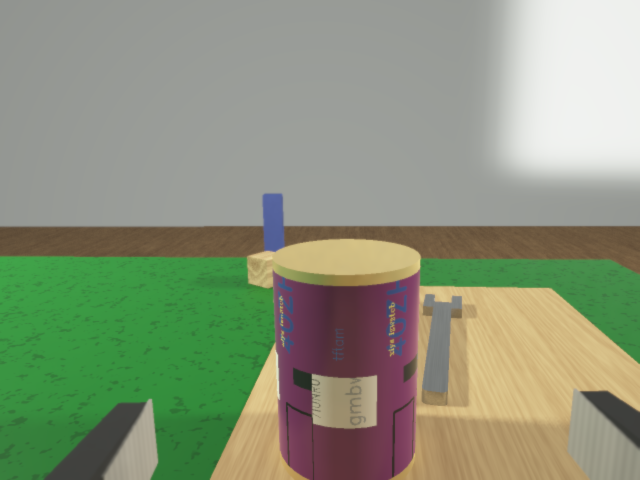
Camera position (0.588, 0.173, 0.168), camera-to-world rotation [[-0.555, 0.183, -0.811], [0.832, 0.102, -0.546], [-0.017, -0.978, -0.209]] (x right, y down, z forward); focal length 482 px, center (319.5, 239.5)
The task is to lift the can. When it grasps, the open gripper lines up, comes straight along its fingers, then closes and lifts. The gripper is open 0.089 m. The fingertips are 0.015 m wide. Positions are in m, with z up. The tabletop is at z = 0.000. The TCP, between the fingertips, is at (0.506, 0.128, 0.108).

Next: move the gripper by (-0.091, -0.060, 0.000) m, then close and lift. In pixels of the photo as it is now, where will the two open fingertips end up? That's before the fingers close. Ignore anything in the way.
(241, 280) and (445, 276)

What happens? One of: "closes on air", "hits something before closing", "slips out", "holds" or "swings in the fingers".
slips out
